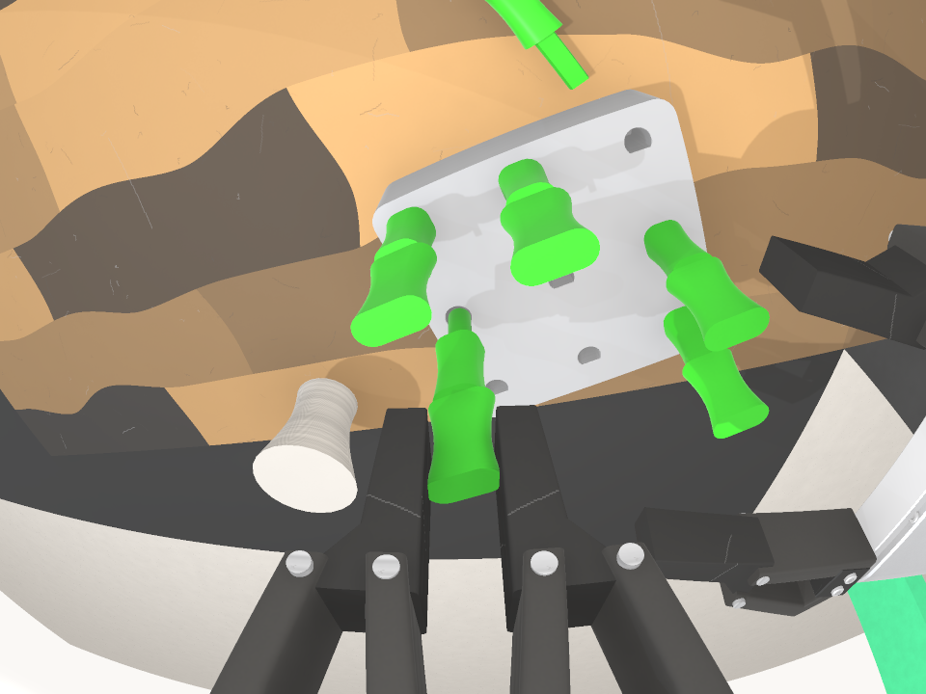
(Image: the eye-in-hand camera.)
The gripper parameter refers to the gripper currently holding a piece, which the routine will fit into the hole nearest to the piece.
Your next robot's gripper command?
It's lined up and straight, so slide it straight in.
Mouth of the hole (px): [458, 317]
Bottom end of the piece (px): [459, 317]
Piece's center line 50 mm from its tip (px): [461, 424]
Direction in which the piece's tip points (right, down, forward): [-0.02, -0.58, 0.81]
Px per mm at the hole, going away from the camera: 2.5
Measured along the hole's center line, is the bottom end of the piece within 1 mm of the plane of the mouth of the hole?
Yes
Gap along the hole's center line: 0.2 mm
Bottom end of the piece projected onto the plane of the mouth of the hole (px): [459, 316]
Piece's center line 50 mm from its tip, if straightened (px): [459, 424]
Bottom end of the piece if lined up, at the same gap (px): [458, 317]
